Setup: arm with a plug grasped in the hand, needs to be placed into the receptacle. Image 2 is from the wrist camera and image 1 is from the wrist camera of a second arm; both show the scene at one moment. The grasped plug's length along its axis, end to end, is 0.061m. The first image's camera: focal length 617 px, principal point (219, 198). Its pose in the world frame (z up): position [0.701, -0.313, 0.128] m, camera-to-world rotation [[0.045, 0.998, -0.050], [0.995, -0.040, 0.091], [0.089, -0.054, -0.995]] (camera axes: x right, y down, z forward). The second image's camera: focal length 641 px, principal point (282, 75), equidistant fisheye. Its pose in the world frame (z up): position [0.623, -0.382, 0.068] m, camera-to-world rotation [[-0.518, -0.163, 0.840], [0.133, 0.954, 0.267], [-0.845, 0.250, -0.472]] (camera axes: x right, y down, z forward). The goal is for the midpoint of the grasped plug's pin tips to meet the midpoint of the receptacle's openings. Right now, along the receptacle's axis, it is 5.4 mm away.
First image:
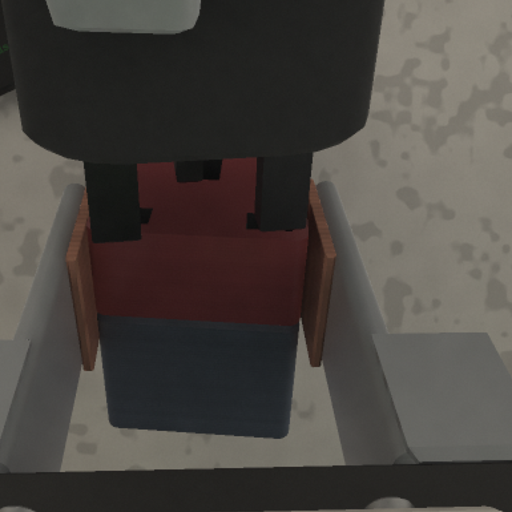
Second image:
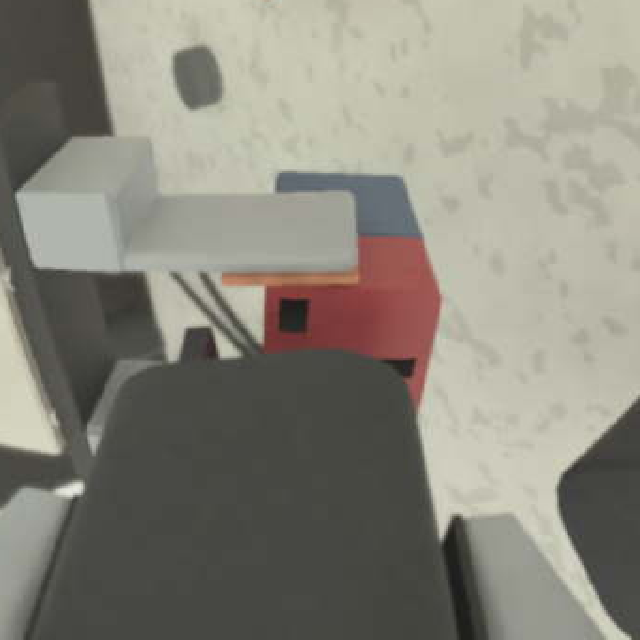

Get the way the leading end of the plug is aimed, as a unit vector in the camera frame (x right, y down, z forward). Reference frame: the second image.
[0.03, -0.27, 0.96]
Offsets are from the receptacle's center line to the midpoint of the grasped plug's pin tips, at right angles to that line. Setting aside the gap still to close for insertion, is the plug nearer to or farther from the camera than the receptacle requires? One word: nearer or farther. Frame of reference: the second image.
nearer
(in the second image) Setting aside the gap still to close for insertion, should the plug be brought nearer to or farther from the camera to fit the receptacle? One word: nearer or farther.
farther
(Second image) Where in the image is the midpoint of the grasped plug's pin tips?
(276, 384)
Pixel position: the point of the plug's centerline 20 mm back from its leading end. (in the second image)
(271, 477)
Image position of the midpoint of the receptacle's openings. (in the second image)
(346, 367)
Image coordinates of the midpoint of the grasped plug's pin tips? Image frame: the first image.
(192, 195)
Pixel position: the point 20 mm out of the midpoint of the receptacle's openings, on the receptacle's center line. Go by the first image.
(203, 74)
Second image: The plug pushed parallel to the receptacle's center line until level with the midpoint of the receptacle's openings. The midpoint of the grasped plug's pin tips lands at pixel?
(277, 362)
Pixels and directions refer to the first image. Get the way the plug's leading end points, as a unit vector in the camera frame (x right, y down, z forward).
[-0.01, 0.86, 0.50]
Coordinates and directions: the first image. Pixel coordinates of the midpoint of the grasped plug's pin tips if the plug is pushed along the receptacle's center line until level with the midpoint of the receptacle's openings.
(192, 225)
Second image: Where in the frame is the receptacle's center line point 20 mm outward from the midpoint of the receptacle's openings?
(352, 455)
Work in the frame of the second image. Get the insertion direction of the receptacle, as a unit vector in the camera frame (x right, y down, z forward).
[0.03, -0.27, 0.96]
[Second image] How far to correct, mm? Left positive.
-11.6 mm
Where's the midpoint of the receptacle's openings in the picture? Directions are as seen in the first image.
(204, 188)
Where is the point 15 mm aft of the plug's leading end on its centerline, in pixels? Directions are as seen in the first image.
(191, 99)
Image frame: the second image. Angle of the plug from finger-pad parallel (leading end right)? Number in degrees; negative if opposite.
0
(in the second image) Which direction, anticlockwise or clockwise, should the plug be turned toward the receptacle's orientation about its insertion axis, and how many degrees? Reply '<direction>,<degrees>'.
clockwise,12
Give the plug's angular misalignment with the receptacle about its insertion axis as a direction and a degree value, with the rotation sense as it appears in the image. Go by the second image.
anticlockwise 12 deg
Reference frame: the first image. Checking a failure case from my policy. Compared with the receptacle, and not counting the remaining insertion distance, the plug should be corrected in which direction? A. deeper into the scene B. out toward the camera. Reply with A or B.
A
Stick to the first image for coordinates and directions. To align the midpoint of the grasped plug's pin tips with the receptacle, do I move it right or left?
Right
